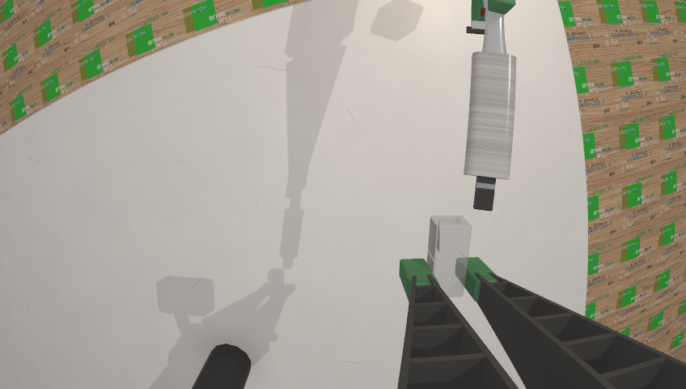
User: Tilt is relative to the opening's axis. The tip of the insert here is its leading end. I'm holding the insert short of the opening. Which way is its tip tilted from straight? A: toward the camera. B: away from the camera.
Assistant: A
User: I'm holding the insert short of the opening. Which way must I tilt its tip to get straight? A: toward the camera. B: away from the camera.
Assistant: B
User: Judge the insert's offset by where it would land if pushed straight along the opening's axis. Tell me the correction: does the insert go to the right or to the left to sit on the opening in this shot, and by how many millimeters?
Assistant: To the left, 10.3 millimeters
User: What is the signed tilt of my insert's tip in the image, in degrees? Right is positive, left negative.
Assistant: -1.9°
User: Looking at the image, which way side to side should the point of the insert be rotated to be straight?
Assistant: Right
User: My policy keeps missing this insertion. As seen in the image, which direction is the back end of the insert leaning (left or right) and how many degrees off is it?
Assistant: Right, 1.9 degrees
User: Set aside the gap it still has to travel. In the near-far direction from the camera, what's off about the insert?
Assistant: It's too far from the camera.
